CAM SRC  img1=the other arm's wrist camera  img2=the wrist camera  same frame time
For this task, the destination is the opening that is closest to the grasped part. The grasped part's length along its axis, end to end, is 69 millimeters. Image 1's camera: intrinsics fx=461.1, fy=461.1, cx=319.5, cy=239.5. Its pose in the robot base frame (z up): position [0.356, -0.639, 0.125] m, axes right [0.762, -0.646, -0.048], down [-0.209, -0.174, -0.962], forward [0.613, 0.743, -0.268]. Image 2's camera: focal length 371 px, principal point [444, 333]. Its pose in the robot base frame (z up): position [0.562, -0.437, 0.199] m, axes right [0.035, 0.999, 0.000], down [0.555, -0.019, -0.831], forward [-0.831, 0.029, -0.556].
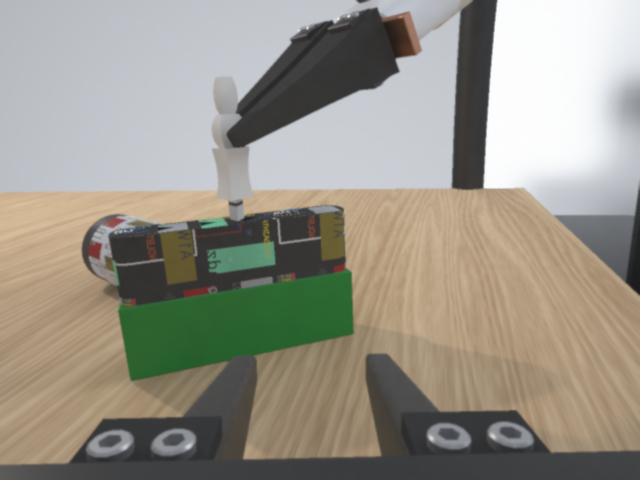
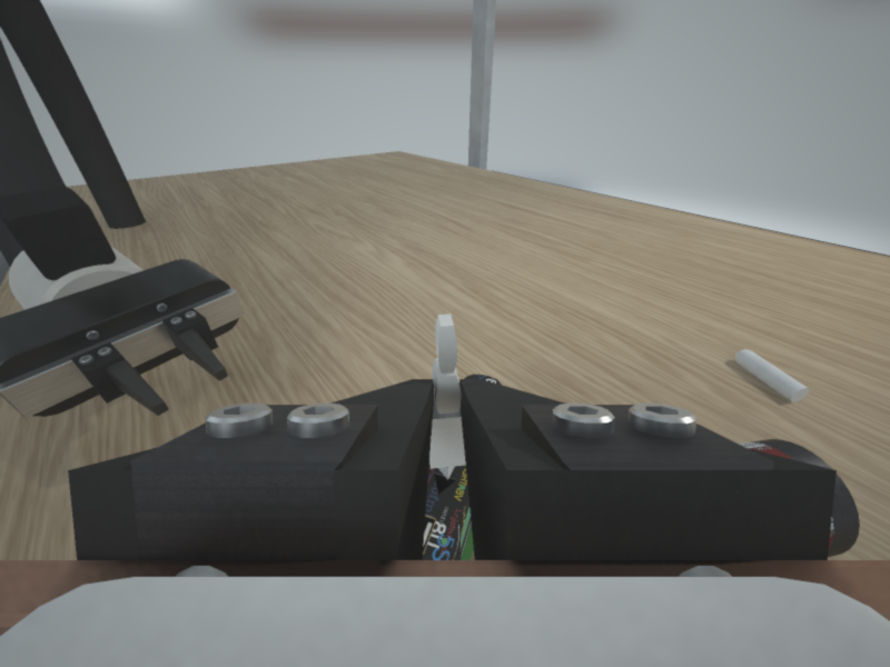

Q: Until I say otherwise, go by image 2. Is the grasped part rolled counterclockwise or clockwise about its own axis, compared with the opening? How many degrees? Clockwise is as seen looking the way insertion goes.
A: counterclockwise, 25 deg
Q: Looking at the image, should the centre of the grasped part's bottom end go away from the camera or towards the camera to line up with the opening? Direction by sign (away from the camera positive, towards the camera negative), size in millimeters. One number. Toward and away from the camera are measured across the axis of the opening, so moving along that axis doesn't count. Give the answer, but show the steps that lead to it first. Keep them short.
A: Image 2: tip at [446, 470], opening at [443, 482]
Image 1: tip at [237, 219], opening at [247, 218]
Let g be the gap along the axis, d the offset away from image 2's camera, and s the offset to the right in image 2
s ≈ 1.4 mm
In image 2 it looks 4.1 mm out along the axis: 0.56 g + 0.83 d - 0.01 s = 4.1
In image 1 it looks -0.1 mm out along the axis: 0.98 g - 0.1 d + 0.19 s = -0.1
Solving: g = 0.1 mm, d = 4.9 mm
Final answer: -4.9
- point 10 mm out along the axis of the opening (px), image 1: [245, 199]
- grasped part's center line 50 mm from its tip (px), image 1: [227, 118]
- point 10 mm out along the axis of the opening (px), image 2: [443, 465]
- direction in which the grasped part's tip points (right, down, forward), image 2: [0.01, 0.83, 0.55]
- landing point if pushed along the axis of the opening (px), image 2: [446, 471]
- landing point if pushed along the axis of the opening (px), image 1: [237, 219]
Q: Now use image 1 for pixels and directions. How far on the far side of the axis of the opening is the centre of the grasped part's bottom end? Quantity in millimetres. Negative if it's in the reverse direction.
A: -1.0
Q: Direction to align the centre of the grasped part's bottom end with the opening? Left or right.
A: right
